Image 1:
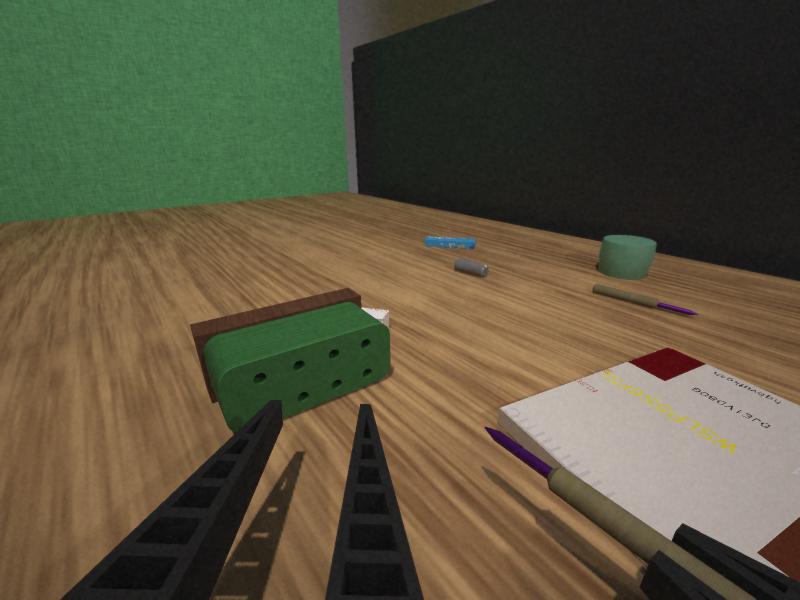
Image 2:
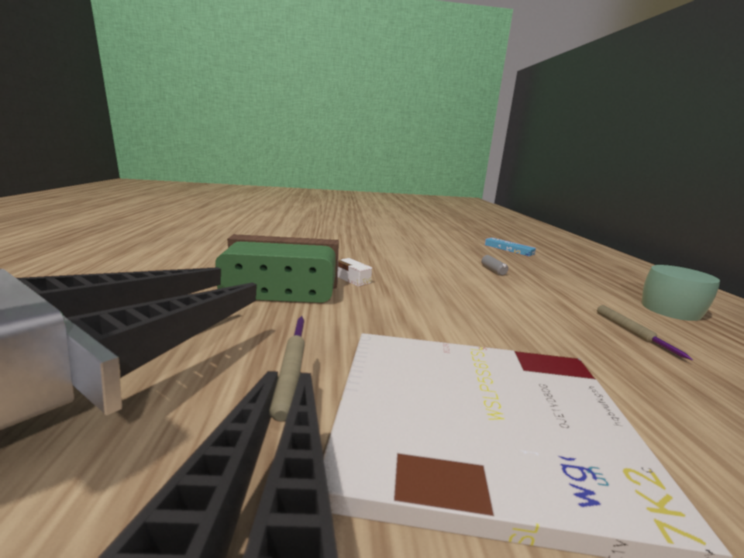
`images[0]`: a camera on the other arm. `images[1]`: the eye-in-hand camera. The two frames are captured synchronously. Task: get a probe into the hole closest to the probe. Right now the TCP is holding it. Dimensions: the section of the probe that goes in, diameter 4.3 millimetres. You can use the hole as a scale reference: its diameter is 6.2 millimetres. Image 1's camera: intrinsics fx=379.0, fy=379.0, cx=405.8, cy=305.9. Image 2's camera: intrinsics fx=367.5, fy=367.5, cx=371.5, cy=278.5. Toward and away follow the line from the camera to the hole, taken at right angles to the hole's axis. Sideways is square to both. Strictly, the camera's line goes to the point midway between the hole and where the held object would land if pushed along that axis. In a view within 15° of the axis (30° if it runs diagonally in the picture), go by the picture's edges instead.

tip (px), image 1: (484, 427)
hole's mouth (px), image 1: (365, 344)
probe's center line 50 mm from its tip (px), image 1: (612, 518)
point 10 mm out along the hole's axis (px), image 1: (374, 351)
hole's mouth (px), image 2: (312, 270)
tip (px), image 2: (301, 315)
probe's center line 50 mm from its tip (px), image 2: (291, 364)
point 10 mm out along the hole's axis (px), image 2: (311, 274)
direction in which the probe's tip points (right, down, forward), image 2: [-0.09, -0.34, 0.94]
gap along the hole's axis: 88.1 mm
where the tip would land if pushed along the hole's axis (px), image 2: (317, 268)
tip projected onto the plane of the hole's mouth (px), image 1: (371, 338)
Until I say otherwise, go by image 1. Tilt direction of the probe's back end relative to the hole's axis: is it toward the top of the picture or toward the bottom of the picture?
up
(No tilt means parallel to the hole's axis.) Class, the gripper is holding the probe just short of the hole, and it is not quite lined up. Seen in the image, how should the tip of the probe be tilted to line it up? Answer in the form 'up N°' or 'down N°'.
up 2.2°
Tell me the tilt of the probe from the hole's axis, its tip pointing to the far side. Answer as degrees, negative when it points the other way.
-1.8
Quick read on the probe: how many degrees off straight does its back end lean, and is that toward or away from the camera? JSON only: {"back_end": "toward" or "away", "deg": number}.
{"back_end": "away", "deg": 1.8}
